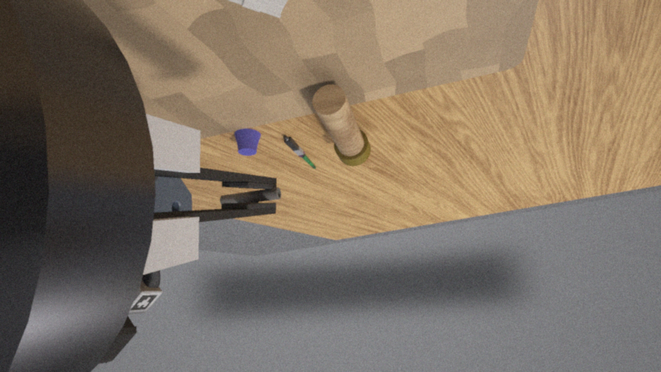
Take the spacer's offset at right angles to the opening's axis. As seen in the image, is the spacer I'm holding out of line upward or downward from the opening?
upward
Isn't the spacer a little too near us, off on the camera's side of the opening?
No
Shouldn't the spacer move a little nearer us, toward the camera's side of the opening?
Yes
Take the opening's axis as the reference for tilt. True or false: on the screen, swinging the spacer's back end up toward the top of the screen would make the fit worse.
True
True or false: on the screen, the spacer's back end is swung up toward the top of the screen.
True
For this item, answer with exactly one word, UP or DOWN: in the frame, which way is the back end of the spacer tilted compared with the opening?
UP
